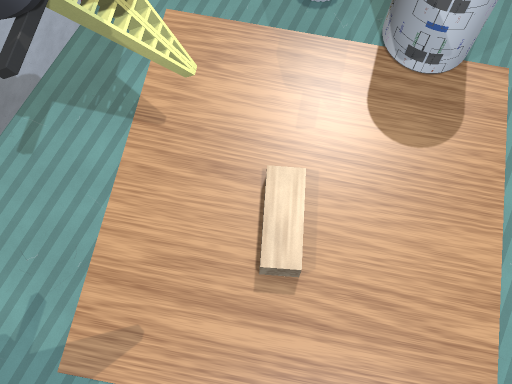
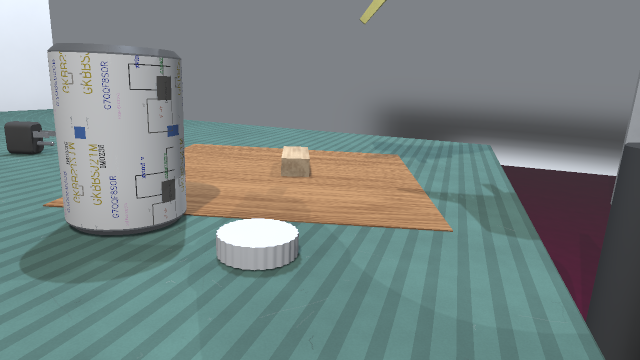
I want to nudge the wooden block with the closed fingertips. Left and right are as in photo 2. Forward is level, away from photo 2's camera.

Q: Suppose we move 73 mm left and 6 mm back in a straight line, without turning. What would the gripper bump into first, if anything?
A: Nothing
